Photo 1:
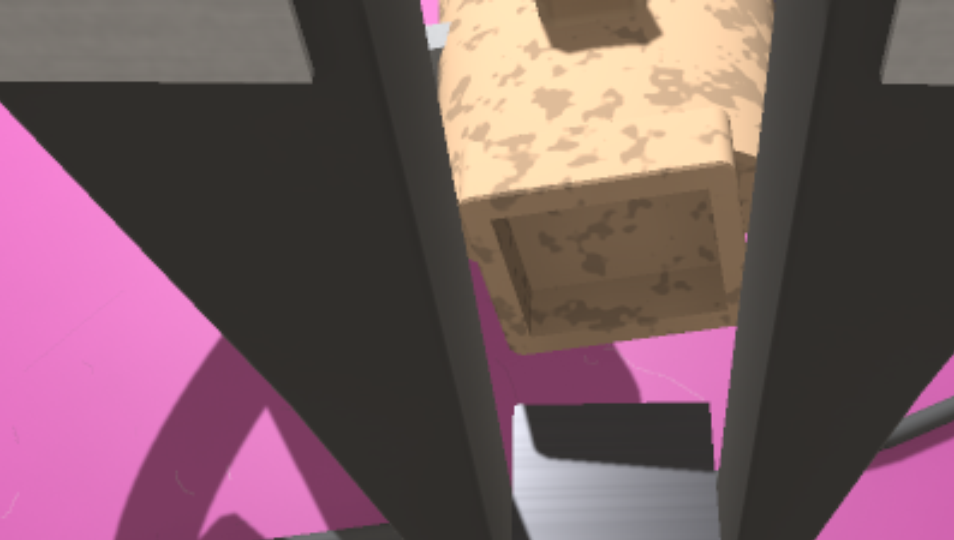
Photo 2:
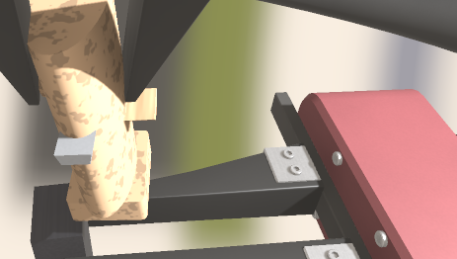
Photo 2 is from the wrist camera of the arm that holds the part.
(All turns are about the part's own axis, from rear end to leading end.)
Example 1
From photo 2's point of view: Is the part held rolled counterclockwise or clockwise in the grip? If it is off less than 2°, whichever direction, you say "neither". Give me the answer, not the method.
Clockwise
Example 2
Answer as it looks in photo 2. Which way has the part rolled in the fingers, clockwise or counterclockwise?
Clockwise
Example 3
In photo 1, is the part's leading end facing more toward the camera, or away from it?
Toward
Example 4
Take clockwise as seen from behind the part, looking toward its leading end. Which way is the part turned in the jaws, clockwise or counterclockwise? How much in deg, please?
10° clockwise
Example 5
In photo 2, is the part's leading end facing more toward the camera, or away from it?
Away
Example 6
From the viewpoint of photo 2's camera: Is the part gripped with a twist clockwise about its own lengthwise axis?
Yes
